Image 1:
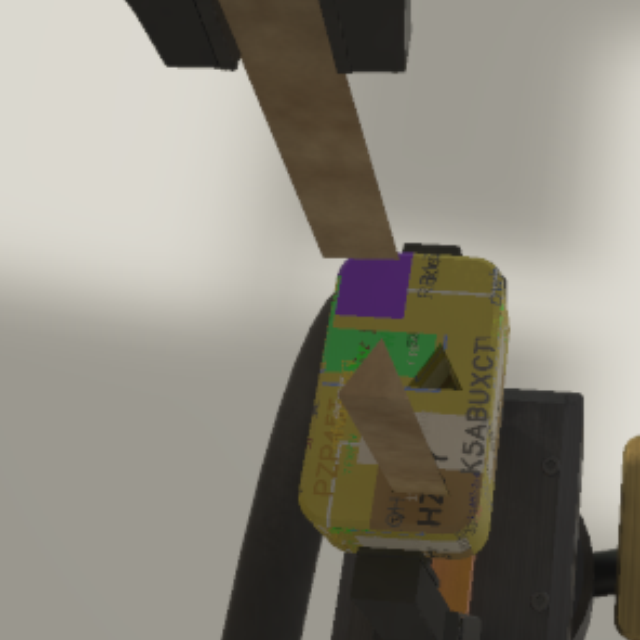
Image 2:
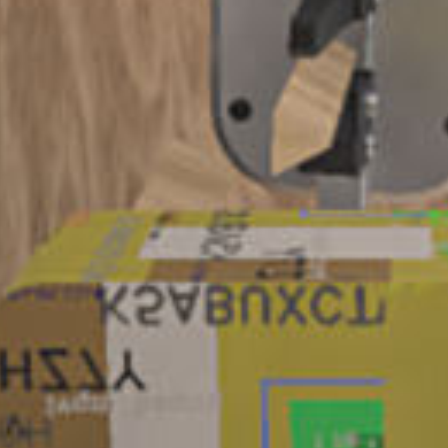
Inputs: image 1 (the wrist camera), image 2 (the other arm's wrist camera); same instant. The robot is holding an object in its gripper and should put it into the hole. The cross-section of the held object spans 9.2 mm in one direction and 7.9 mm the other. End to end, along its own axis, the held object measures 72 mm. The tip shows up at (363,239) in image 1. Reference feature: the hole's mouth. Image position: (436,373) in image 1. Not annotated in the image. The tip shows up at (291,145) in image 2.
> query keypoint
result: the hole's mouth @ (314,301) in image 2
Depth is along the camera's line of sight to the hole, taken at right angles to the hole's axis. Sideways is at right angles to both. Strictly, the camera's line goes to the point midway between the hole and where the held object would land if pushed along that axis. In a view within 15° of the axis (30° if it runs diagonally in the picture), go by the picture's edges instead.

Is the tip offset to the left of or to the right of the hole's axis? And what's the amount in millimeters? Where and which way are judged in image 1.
3.3 mm left
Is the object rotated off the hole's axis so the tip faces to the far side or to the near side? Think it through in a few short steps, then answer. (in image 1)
If it were straight, the object would be seen about 27° from end-on
It's seen about 29° from end-on
Its tail end leans 29 - 27 = 2° to the far side, so its tip points to the near side
Answer: near side
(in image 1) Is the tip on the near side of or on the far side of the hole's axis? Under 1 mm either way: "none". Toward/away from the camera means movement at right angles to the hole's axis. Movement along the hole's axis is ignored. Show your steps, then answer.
Image 1: tip at (363,239), hole at (436,373)
Image 2: tip at (291,145), hole at (314,301)
Let g be the gap along the axis, d the offset away from image 1's camera, and s the offset to the right in image 1
s ≈ -3.3 mm
In image 1 it looks 18.0 mm out along the axis: 0.34 g + 0.94 d + 0.02 s = 18.0
In image 2 it looks 21.2 mm out along the axis: 0.33 g - 0.28 d + 0.9 s = 21.2
Solving: g = 68.5 mm, d = -5.6 mm
Answer: near side
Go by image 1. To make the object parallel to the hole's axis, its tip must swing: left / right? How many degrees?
1° right
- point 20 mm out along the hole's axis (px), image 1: (423,331)
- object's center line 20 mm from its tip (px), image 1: (335,153)
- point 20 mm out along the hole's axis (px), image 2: (322,242)
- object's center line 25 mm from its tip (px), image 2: (306,106)
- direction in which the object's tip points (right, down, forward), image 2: [-0.03, 0.26, -0.97]
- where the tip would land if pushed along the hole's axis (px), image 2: (249,306)
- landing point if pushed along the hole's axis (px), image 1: (428,409)
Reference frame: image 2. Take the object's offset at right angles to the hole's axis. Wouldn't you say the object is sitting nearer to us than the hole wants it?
No
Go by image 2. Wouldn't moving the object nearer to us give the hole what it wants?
Yes
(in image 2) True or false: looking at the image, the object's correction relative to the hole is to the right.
True
